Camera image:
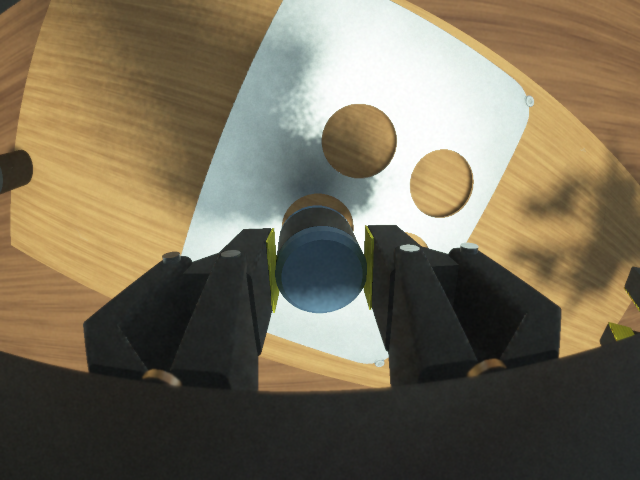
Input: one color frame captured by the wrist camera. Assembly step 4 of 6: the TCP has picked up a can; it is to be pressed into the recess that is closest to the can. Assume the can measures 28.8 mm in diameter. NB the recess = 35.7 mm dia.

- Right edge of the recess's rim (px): (353, 226)
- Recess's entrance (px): (317, 229)
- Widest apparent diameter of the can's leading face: 63 px
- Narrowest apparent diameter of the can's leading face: 58 px
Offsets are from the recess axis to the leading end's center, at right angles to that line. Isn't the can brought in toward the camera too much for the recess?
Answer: Yes
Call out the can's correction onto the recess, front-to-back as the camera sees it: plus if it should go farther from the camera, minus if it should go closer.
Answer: +6.9 mm
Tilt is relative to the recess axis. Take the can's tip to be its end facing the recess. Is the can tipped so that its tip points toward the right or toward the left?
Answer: Its tip points toward the left.
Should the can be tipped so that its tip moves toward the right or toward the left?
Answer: Its tip should move toward the right.
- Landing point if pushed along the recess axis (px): (314, 215)
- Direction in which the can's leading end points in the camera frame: [-0.07, -0.36, 0.93]
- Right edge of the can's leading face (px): (347, 237)
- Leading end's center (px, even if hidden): (315, 239)
